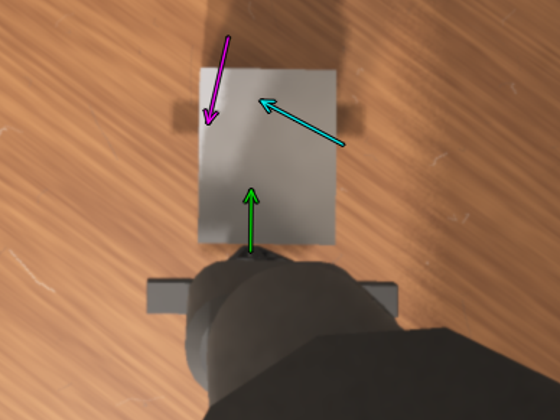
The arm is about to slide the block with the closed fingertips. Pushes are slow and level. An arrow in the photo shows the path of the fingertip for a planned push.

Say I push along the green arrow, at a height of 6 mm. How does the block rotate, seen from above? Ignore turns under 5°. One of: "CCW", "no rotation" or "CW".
no rotation
